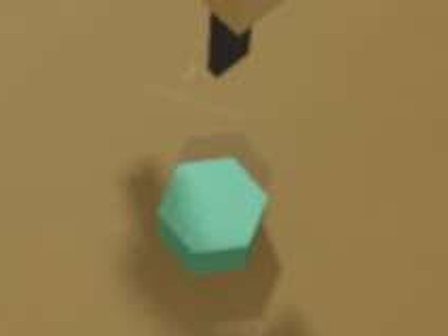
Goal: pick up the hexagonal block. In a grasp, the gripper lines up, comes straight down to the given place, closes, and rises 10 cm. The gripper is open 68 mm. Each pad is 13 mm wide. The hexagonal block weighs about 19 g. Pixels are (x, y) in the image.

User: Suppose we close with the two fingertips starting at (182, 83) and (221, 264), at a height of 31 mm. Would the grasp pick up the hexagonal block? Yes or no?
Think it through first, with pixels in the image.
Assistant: Way in: clear.
Between the pads: nothing. They close 9 mm short of it.
Answer: No
